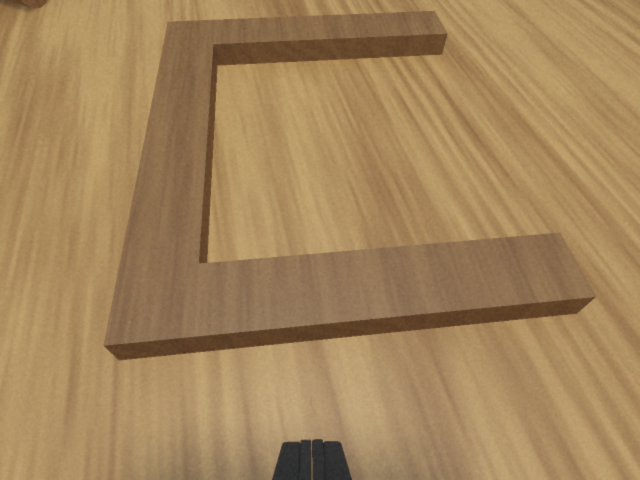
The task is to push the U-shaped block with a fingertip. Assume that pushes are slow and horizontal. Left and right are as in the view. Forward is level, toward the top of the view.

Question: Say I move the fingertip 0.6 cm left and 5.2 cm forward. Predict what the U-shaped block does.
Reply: It slides along with almost no turn.

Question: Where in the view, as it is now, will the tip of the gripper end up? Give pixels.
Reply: [292, 260]
